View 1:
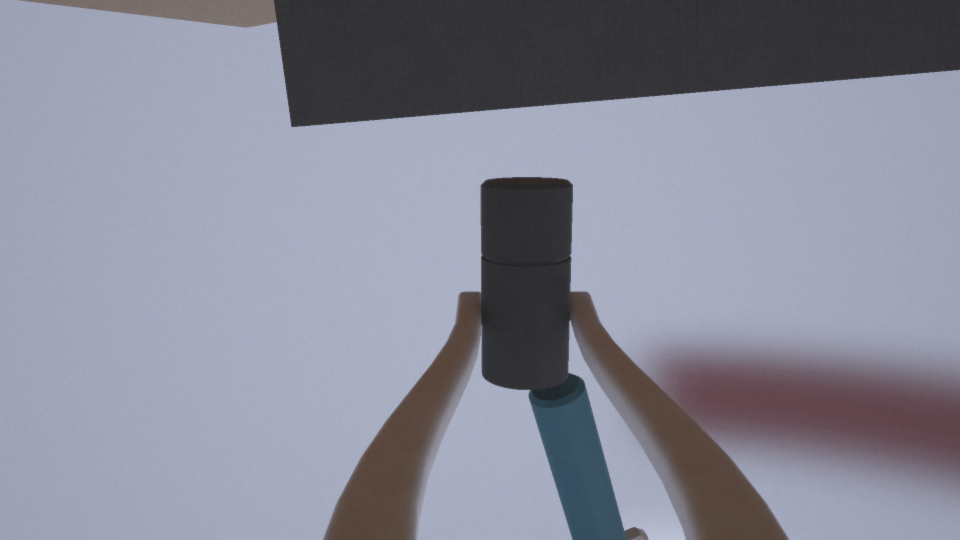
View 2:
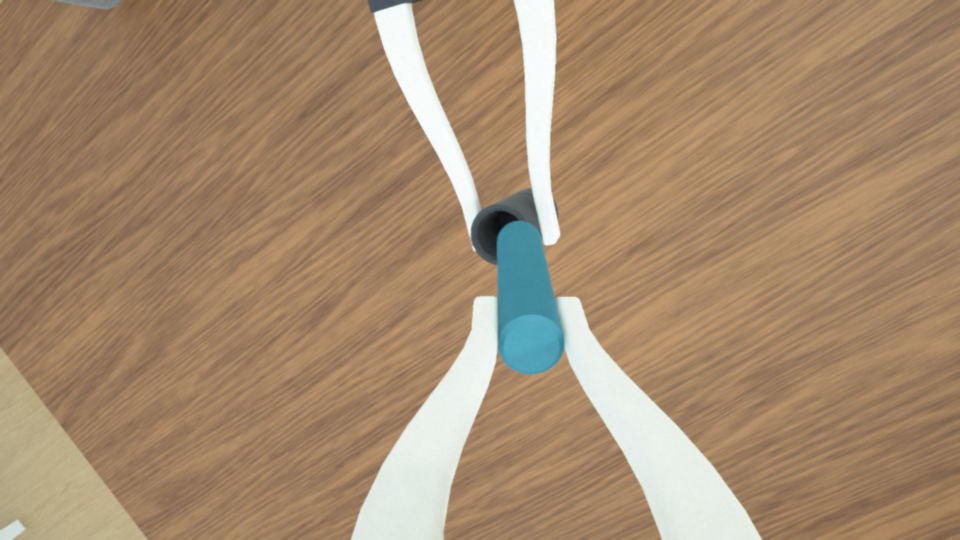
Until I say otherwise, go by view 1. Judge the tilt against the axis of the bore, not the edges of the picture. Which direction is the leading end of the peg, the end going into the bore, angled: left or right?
left
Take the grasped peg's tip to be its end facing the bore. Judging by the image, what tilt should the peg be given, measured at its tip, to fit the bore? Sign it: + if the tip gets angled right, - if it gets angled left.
15.0°
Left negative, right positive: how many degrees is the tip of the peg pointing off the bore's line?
-15.0°
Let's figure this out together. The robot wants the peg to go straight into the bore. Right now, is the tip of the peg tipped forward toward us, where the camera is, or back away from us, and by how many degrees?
Forward toward us, 10.2 degrees.
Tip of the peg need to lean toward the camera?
No
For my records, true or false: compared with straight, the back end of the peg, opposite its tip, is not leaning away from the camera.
False
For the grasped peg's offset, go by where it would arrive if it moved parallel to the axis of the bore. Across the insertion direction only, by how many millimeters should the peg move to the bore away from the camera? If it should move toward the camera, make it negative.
-2.8 mm
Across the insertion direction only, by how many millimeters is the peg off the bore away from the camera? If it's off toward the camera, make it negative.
+2.8 mm
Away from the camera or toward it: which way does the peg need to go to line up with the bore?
toward
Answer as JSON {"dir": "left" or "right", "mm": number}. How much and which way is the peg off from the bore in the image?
{"dir": "right", "mm": 7.3}
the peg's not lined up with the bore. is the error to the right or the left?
to the right
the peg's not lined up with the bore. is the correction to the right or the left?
to the left
